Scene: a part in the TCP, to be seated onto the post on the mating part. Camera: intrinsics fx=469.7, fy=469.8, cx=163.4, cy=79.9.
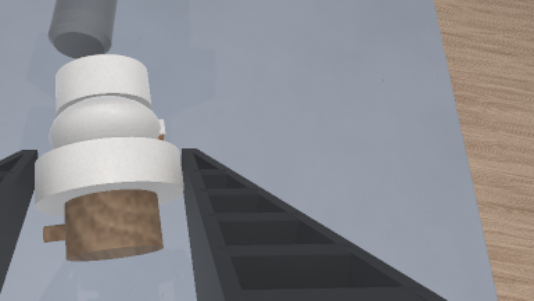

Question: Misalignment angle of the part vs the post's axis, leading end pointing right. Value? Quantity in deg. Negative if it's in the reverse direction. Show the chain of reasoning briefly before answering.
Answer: Leading end at [102, 76]
50 mm back along its center line: [114, 246]
If it were straight, that would be at [77, 245]
The difference has a component of 38.0 px right
At about 3.88 px/mm, that's 38.0 / 3.88 = 9.8 mm
Its rear end leans asin(9.8 / 50) = 11° that way, so its leading end points left
Answer: -11
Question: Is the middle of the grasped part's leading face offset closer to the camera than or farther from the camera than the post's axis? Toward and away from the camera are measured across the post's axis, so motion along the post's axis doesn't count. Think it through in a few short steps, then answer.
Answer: Leading end at [102, 76], post at [78, 46]
Gap along the axis ≈ 5.4 mm
Pushed straight on, it lands at [104, 61]
Its miss has a component of 10.2 px farther from the camera
Scale that way ≈ 1.7 px/mm
Offset = 10.2 / 1.7 = 6.0 mm
Answer: farther
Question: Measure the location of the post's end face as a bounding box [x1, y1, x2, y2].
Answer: [53, 32, 103, 59]
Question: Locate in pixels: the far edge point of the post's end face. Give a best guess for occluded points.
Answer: [77, 59]
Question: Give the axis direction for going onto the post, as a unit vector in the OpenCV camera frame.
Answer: [0.06, -0.87, 0.49]
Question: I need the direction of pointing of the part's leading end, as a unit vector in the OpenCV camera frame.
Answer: [-0.12, -0.90, 0.43]
